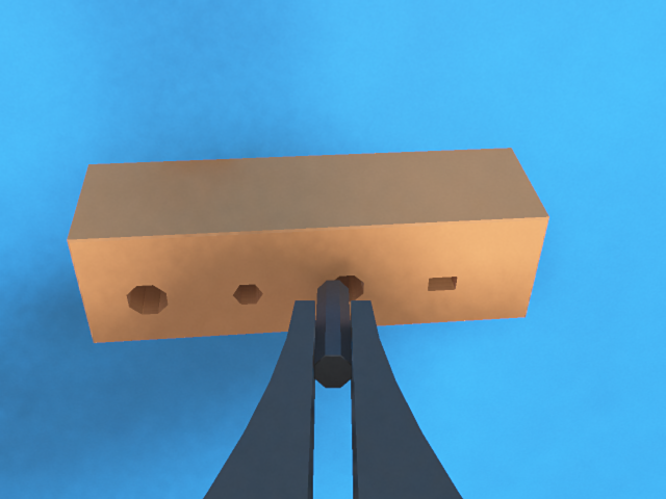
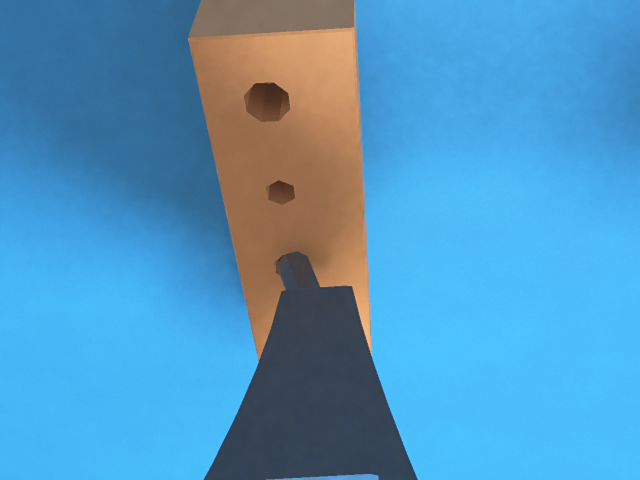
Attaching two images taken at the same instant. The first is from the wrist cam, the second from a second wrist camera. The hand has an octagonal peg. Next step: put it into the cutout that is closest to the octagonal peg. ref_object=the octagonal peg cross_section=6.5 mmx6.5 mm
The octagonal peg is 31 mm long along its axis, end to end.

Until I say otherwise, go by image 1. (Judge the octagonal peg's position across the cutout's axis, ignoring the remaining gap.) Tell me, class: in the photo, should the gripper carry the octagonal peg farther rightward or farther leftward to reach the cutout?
It should carry it farther rightward.

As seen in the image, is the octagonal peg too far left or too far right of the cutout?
Too far left

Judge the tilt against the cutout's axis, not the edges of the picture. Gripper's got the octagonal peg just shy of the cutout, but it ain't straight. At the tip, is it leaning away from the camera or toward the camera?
Away

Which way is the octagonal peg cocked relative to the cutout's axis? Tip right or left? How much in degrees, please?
3.3° right

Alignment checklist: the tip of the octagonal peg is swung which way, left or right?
right

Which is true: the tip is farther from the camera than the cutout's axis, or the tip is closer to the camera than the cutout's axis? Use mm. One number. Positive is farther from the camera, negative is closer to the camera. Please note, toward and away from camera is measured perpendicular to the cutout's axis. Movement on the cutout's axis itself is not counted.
-1.2

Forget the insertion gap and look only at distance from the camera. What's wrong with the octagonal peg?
Too close to the camera.

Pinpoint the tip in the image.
(332,294)

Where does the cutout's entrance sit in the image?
(346,289)

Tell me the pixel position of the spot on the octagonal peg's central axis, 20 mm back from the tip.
(332,340)

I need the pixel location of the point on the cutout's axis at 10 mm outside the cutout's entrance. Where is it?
(351,322)

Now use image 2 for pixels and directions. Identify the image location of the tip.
(293,264)

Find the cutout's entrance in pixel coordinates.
(291,267)

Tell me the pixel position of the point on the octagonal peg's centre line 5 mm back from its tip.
(298,278)

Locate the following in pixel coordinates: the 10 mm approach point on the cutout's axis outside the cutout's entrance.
(288,301)

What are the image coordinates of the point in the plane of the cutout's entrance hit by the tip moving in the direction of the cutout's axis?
(293,257)

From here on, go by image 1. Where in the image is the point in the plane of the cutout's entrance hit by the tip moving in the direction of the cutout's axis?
(331,287)
